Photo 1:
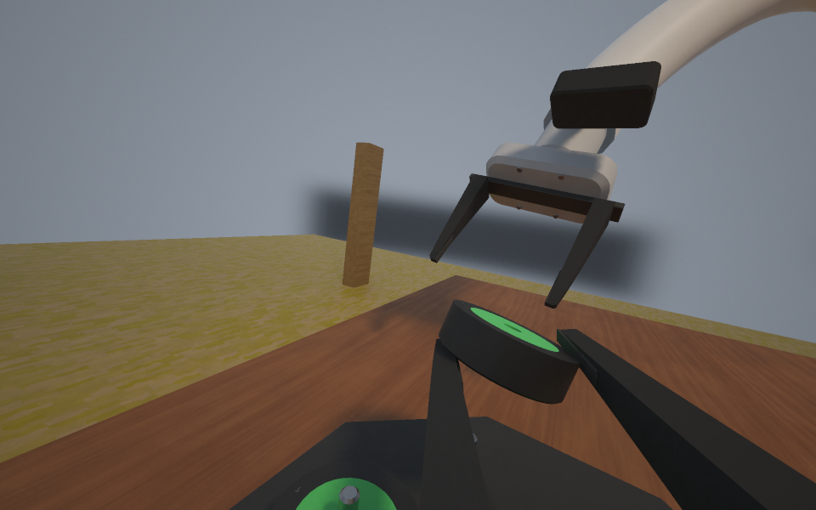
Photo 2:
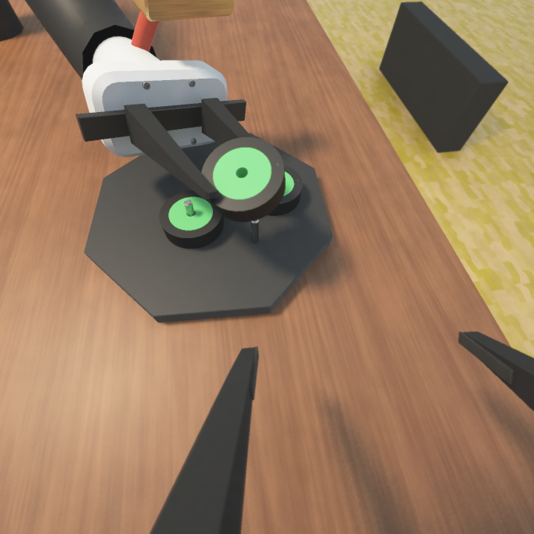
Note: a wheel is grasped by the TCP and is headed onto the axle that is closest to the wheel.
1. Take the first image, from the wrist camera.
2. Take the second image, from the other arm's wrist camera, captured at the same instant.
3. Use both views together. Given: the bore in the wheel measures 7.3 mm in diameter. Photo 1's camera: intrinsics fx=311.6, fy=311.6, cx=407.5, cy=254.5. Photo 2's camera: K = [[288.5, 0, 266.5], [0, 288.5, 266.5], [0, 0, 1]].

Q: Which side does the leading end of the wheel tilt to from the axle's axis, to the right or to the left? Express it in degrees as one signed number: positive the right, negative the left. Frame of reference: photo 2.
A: +9.6

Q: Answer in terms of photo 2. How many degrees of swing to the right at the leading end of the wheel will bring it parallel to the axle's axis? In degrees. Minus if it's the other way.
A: -9.6

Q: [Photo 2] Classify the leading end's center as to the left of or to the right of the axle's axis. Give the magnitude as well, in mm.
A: Left, 4.8 mm

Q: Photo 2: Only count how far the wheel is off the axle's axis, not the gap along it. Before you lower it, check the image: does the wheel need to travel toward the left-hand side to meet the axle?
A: No

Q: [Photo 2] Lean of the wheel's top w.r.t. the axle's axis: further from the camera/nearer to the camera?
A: Nearer

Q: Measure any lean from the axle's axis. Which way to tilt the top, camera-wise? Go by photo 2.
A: Away from the camera.

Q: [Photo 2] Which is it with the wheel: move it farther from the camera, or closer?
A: Move it farther from the camera, 1.3 mm.

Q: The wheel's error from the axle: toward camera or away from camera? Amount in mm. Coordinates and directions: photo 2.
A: Toward camera, 1.3 mm.

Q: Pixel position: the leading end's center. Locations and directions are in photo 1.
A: (496, 363)

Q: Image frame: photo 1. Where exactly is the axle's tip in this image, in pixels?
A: (469, 435)

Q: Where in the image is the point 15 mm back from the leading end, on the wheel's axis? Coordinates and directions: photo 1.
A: (512, 328)

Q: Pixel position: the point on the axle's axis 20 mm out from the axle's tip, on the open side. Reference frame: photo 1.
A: (477, 391)

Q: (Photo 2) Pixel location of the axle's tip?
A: (254, 219)

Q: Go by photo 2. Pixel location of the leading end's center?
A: (246, 186)

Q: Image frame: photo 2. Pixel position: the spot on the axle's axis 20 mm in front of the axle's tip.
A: (254, 200)

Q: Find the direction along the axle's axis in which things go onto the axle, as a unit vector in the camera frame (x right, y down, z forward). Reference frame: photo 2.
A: [-0.03, 0.51, 0.86]

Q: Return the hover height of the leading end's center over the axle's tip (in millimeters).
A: 33.6 mm

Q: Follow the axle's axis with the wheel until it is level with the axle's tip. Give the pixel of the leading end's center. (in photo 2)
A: (248, 220)

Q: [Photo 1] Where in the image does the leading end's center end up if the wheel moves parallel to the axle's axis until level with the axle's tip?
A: (482, 439)
